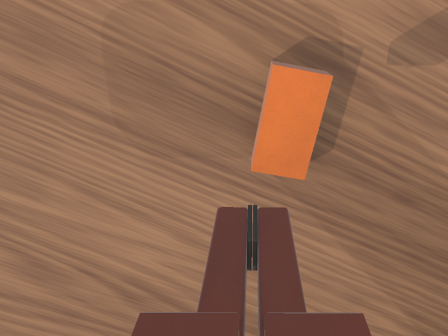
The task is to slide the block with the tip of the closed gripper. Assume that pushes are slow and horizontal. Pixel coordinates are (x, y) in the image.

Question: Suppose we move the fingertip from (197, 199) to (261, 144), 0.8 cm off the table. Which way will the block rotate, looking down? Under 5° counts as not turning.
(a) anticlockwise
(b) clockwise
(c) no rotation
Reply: a
